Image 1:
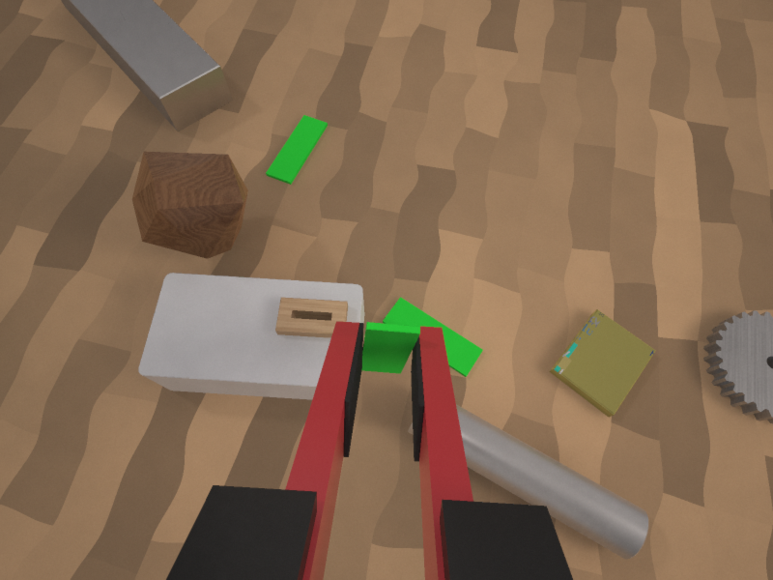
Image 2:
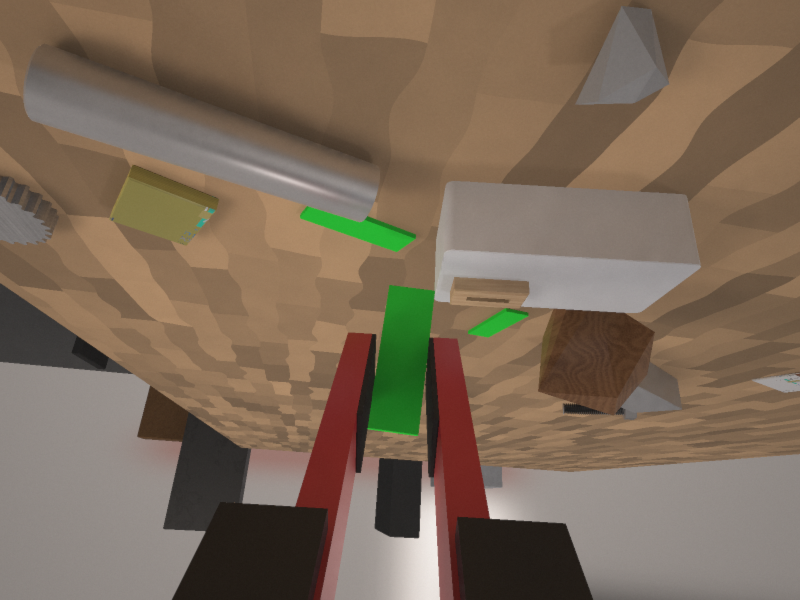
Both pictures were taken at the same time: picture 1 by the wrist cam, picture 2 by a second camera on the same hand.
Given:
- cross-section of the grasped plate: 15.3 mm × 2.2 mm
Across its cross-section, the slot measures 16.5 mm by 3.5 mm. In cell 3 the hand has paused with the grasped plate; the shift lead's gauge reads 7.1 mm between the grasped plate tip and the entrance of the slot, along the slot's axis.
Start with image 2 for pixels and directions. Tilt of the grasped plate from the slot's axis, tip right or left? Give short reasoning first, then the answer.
Tip at [412, 288]
30 mm back along its center line: [400, 376]
If it were straight, that would be at [407, 377]
The difference has a component of 7.2 px left
At about 3.21 px/mm, that's 7.2 / 3.21 = 2.2 mm
Its rear end leans asin(2.2 / 30) = 4° that way, so its tip points right
Answer: Right

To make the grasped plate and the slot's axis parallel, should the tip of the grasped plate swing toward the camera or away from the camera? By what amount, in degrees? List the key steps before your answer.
If it were straight, the grasped plate would be seen about 66° from end-on
It's seen about 66° from end-on
Its rear end leans 66 - 66 = 0°
Answer: 0°

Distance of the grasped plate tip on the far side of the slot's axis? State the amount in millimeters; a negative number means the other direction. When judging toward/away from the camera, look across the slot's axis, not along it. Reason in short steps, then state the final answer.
Image 2: tip at [412, 288], slot at [488, 300]
Image 1: tip at [380, 369], slot at [311, 315]
Let g be the gap along the axis, d the offset away from image 2's camera, and s the offset to the right in image 2
s ≈ -27.0 mm
In image 2 it looks -4.1 mm out along the axis: 0.92 g + 0.38 d + 0.03 s = -4.1
In image 1 it looks -27.8 mm out along the axis: 0.39 g + 0.87 d + 0.3 s = -27.8
Solving: g = 7.1 mm, d = -25.8 mm
Answer: -25.8

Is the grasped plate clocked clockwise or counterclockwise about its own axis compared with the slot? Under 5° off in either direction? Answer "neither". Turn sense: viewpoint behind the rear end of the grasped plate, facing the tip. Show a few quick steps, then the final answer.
Across its tip, its midline runs from [389, 285] to [434, 291]
Matched to the slot, that would run from [389, 285] to [434, 291]
So it's rolled about 0°
Answer: neither
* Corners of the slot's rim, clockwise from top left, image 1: [292, 310], [332, 312], [331, 320], [290, 318]
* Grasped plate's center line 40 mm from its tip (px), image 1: [391, 335]
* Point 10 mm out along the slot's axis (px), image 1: [308, 306]
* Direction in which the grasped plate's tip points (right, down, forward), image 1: [-0.09, 0.41, 0.91]
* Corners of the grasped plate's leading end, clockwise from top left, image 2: [389, 284], [435, 290], [434, 293], [389, 287]
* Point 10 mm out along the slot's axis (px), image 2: [488, 324]
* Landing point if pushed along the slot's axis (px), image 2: [413, 269]
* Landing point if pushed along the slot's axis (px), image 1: [380, 374]

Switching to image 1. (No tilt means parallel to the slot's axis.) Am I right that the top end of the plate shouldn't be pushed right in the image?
Yes

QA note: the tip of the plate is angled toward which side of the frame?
Left
